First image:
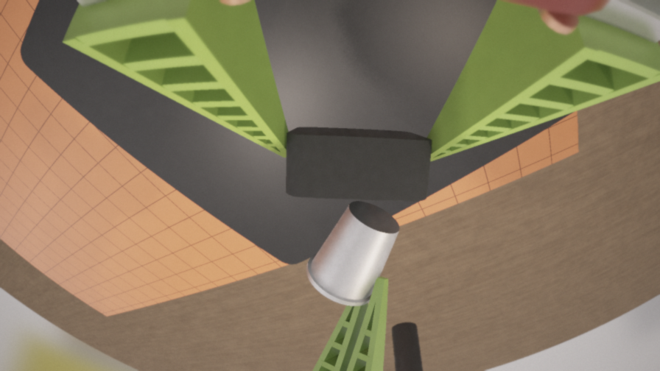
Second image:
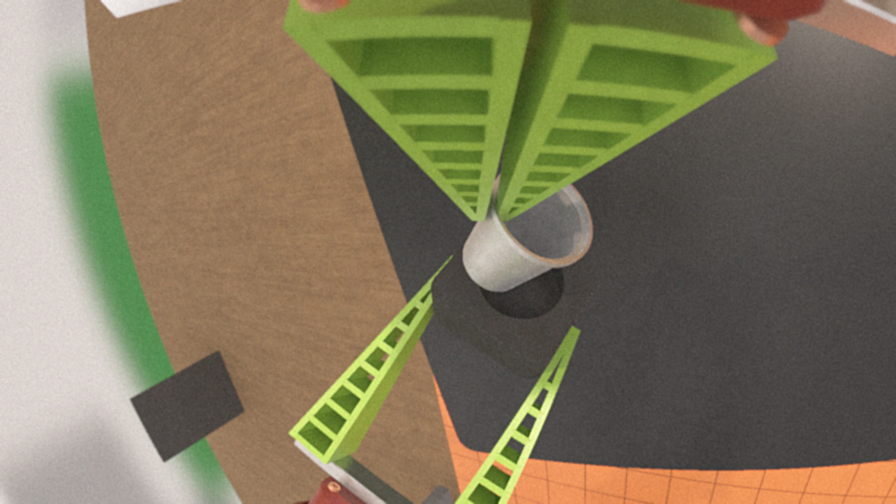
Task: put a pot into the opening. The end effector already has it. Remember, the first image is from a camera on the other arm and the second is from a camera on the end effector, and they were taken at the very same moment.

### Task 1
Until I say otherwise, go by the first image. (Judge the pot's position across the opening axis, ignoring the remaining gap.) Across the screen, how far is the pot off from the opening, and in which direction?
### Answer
10 mm to the right
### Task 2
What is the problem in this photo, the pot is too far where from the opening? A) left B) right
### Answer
B
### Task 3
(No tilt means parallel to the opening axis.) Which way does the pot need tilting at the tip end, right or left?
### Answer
Left
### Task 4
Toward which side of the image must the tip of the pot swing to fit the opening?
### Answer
Left
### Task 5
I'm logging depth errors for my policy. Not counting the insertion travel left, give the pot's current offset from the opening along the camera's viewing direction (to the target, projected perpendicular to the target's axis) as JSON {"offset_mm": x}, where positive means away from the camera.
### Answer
{"offset_mm": -5}
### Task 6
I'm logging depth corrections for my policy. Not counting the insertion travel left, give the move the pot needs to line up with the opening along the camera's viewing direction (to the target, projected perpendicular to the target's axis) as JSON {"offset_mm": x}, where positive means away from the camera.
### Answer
{"offset_mm": 5}
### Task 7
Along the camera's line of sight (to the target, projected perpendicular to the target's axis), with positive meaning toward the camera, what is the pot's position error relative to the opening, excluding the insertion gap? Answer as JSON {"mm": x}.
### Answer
{"mm": 5}
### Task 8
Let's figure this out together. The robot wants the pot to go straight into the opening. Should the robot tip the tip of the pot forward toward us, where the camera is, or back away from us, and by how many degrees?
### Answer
Back away from us, 8.0 degrees.
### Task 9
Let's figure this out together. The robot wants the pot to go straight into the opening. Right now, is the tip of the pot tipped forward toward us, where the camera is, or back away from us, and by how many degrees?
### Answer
Forward toward us, 8.0 degrees.
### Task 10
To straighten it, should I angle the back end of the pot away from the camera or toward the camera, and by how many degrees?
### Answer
Toward the camera, 8.0 degrees
